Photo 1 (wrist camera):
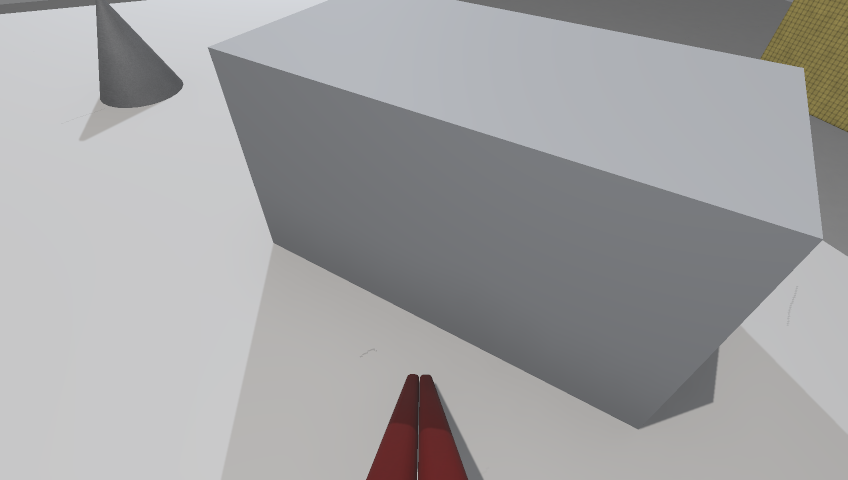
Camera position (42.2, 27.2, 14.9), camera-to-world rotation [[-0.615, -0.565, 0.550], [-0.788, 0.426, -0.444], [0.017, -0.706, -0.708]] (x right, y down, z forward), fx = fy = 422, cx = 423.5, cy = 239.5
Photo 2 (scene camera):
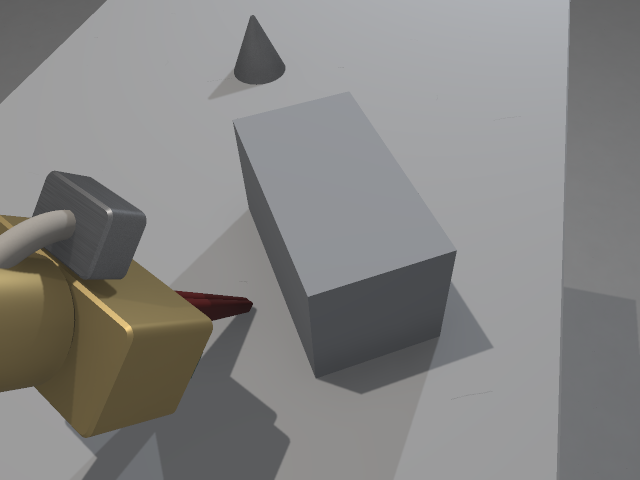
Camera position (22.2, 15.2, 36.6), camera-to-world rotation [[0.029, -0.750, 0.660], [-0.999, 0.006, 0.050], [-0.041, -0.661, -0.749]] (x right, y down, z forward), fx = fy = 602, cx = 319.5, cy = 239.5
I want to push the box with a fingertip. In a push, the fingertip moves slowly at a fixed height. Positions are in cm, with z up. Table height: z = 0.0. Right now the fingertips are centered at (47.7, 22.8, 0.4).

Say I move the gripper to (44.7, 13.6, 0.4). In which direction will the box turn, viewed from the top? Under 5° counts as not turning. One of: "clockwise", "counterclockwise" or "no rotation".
counterclockwise

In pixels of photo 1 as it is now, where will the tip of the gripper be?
(637, 312)

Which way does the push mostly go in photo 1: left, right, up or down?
right
